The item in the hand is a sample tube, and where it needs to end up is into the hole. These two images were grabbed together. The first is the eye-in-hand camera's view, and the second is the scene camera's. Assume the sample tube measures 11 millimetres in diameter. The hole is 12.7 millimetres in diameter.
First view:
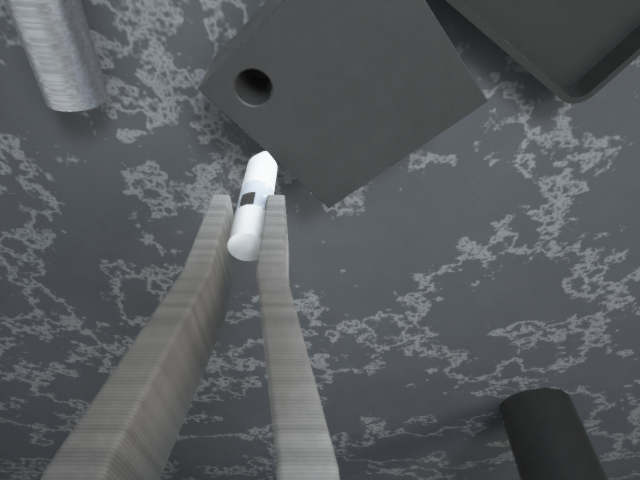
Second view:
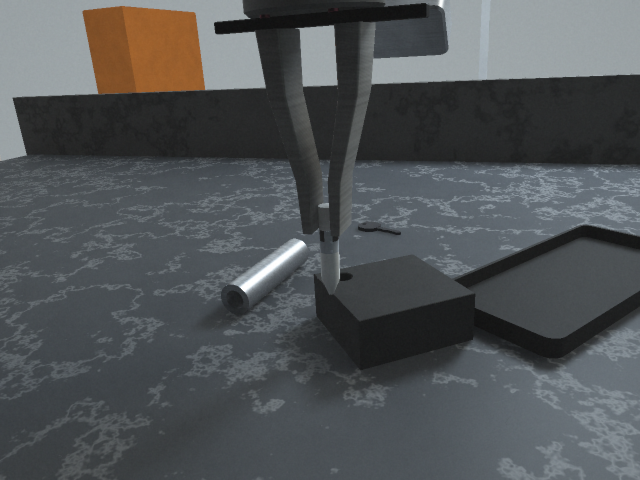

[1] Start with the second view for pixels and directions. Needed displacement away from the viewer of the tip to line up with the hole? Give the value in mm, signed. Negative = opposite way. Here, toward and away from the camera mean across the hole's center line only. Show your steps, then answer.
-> The second view: tip at x=331, y=293, hole at x=342, y=276
The first view: tip at x=265, y=153, hole at x=253, y=88
Let g be the gap along the axis, d the offset away from the second view's camera, and s the offset to the right in the second view
s ≈ -7.2 mm
In the second view it looks -9.9 mm out along the axis: 0.91 g + 0.4 d = -9.9
In the first view it looks 21.4 mm out along the axis: 0.42 g - 0.69 d - 0.6 s = 21.4
Solving: g = 0.0 mm, d = -24.8 mm
Answer: 24.8

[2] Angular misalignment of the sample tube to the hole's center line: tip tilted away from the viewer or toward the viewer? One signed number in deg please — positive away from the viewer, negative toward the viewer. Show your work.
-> If it were straight, the sample tube would be seen about 64° from end-on
It's seen about 66° from end-on
Its back end leans 66 - 64 = 2° away from the viewer, so its tip points toward the viewer
Answer: -2

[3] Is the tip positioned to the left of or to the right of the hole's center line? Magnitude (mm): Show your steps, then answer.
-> Tip at x=331, y=293, hole at x=342, y=276
Gap along the axis ≈ 0.2 mm
Pushed straight in, it lands at x=331, y=294
Its miss has a component of 11.6 px to the left
Scale that way ≈ 1.62 px/mm
Offset = 11.6 / 1.62 = 7.2 mm
Answer: 7.2 mm left
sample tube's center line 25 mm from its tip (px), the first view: x=257, y=190
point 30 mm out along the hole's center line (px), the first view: x=241, y=131
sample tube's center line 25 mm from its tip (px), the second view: x=329, y=254
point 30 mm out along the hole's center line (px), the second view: x=340, y=232
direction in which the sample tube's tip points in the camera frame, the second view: [0.04, 0.95, 0.30]
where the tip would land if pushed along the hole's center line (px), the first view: x=265, y=153
